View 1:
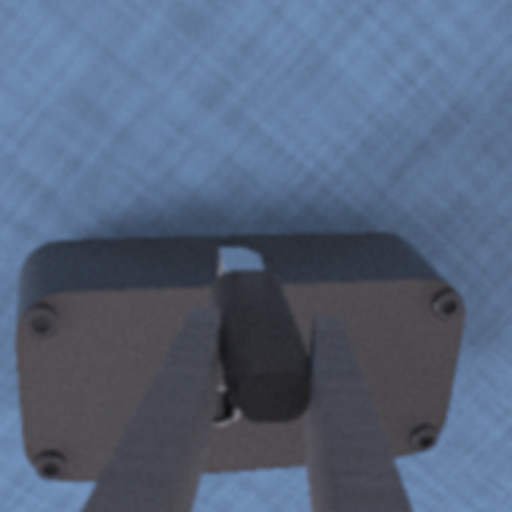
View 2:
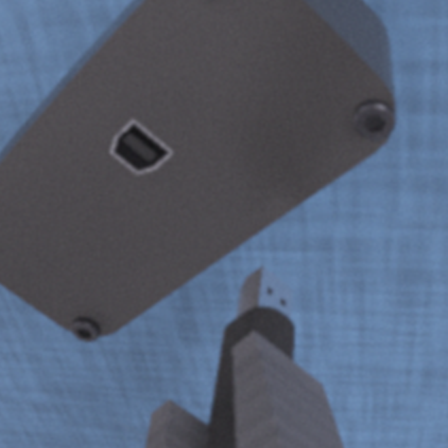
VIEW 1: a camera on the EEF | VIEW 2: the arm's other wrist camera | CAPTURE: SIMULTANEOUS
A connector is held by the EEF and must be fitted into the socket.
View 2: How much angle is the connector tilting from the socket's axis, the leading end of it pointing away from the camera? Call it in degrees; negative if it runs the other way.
4.6
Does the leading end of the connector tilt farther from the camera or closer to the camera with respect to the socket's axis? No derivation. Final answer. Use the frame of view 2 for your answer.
Farther
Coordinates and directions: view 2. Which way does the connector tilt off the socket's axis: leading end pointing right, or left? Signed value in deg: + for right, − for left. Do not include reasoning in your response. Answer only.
-2.1
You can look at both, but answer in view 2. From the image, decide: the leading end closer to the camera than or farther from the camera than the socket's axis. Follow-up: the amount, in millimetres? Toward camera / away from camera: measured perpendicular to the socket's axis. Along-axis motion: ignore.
17.7 mm farther
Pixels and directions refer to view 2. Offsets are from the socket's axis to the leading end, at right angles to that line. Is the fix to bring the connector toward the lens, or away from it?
Toward the lens, 17.7 mm.
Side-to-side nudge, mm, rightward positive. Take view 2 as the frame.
-29.2 mm
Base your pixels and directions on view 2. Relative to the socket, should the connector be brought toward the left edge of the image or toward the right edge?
It should be brought toward the left edge.
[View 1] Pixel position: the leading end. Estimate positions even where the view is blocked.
(238, 267)
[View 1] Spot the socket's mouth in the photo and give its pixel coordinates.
(218, 406)
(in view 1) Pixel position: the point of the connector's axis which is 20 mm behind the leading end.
(251, 316)
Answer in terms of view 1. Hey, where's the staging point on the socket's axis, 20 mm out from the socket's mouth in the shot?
(236, 461)
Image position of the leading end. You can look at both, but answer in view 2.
(264, 286)
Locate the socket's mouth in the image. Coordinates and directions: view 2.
(138, 149)
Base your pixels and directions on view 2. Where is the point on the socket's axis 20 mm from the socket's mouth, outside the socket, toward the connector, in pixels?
(106, 218)
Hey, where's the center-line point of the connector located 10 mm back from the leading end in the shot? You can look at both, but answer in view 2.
(260, 322)
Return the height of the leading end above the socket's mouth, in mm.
6.5
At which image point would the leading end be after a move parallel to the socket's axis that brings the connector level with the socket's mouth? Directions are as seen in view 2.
(268, 263)
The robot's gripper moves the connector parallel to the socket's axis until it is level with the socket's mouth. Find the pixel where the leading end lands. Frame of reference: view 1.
(231, 254)
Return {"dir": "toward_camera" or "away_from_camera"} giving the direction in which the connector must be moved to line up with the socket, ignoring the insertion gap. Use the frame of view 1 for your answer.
{"dir": "away_from_camera"}
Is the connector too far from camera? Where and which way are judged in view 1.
No
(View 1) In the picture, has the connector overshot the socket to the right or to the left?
It has overshot to the right.
